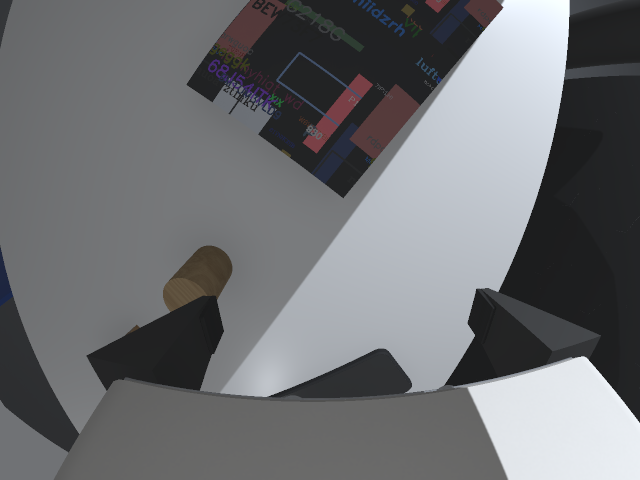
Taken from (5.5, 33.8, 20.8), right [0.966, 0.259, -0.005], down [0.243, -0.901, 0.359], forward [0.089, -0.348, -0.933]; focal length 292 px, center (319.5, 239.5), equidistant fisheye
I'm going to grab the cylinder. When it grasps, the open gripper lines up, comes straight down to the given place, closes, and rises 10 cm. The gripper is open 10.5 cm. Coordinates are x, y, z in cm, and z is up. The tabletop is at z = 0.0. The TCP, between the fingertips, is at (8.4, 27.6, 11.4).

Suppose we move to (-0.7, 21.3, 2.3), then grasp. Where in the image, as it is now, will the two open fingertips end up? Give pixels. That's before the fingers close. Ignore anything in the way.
(146, 278) and (266, 281)

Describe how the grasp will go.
It's held firmly, and lifts cleanly.

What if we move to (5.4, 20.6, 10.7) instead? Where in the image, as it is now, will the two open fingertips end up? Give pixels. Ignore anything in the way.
(169, 384) and (352, 394)

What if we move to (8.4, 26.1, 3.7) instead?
(253, 264) and (410, 261)
